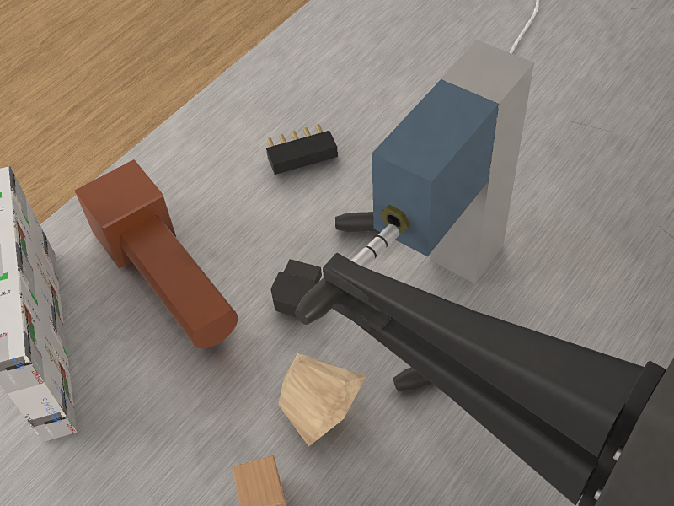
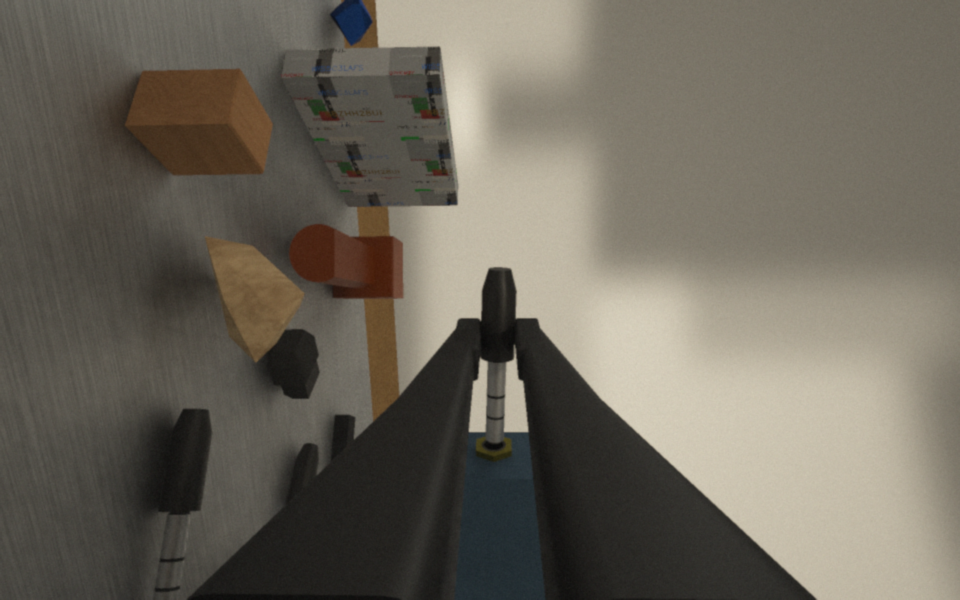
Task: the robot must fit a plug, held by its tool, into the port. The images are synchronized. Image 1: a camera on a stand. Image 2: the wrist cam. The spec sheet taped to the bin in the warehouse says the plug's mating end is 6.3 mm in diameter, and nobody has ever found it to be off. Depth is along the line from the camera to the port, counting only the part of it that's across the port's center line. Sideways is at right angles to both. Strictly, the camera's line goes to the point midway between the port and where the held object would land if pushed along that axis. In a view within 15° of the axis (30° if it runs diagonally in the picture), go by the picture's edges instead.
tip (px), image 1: (395, 228)
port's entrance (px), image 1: (393, 220)
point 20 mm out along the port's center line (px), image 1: (367, 251)
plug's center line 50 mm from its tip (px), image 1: (317, 302)
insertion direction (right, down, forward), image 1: [0.59, -0.66, 0.47]
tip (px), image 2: (494, 440)
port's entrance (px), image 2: (493, 444)
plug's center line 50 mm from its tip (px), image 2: (499, 298)
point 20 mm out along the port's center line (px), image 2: (493, 393)
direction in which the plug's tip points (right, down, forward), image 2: [-0.02, 0.98, 0.21]
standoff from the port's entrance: 3.5 mm
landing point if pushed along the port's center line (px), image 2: (494, 449)
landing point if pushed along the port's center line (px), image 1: (399, 223)
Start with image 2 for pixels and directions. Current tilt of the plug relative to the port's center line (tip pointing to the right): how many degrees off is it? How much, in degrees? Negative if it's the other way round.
-2
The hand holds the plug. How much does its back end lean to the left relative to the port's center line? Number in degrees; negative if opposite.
-2
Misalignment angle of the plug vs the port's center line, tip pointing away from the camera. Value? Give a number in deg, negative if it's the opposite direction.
-5
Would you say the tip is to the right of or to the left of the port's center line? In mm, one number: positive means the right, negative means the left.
0.3
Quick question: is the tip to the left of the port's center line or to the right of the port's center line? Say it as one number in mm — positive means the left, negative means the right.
-0.3
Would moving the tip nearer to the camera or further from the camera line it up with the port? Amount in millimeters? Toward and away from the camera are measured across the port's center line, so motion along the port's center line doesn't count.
further, 3.1 mm
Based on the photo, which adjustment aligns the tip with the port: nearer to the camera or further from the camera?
further
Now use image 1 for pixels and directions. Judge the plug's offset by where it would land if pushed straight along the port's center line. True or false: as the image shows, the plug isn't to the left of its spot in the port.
True
